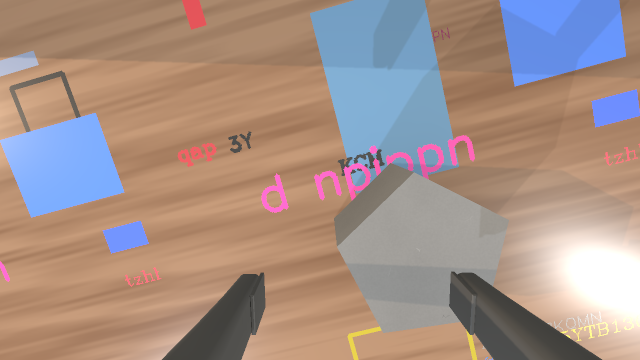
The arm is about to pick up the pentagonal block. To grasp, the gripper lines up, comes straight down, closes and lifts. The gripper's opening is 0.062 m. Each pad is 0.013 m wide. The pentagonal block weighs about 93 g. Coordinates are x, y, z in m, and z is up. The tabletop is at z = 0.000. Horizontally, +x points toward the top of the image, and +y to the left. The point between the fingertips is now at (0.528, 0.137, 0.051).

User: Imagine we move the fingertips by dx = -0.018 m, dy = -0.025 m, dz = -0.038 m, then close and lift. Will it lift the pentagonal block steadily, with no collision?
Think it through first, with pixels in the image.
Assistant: Open fingertips: (335, 286) and (469, 285)
Their height above the table: 0.013 m
Way in: clear.
The fingers overlap it by 0.026 m from their tips.
Width at the pads: 0.044 m
Once gripped, the pads press on it about 20° from head-on.
Weight: about 93 g
Center of mass: (410, 241), 0.025 m horizontally from the middle of where it's gripped
The pads can hold that.
Answer: Yes.

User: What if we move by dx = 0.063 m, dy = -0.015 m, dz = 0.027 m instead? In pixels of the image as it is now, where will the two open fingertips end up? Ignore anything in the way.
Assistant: (302, 84) and (587, 79)

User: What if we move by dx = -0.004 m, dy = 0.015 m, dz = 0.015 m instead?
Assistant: (203, 328) and (416, 327)
